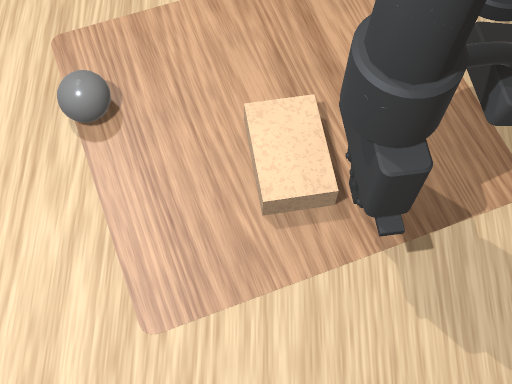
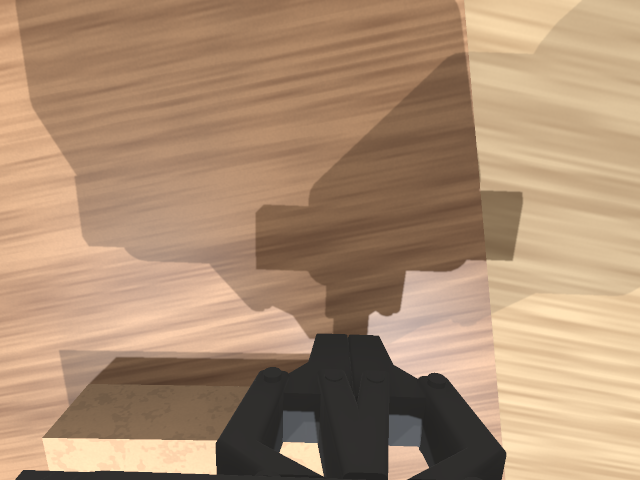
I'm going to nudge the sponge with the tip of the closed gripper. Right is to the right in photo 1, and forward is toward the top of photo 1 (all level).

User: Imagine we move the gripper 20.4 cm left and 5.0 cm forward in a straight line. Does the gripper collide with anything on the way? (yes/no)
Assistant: yes
